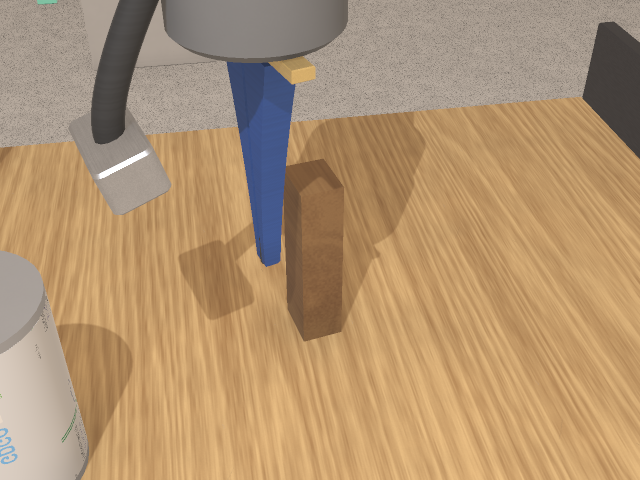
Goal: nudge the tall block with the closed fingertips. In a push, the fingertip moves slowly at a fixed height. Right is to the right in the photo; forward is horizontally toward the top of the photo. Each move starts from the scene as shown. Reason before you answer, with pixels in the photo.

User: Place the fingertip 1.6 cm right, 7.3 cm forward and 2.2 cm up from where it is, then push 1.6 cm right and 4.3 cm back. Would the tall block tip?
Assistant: Center of mass: [313, 253]
Path: [300, 153] to [328, 193]
The push is 9.1 cm up, and the edge of the base is 1.7 cm past the center of mass.
Tipping takes table friction over about 0.2, and most tables have more.
Answer: Yes.

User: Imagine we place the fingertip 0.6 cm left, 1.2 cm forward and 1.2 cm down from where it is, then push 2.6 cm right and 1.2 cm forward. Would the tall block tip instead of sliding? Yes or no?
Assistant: Center of mass: [313, 253]
Path: [259, 264] to [306, 250]
The push is 5.6 cm up, and the edge of the base is 1.2 cm past the center of mass.
Tipping takes table friction over about 0.2, and most tables have more.
Answer: Yes
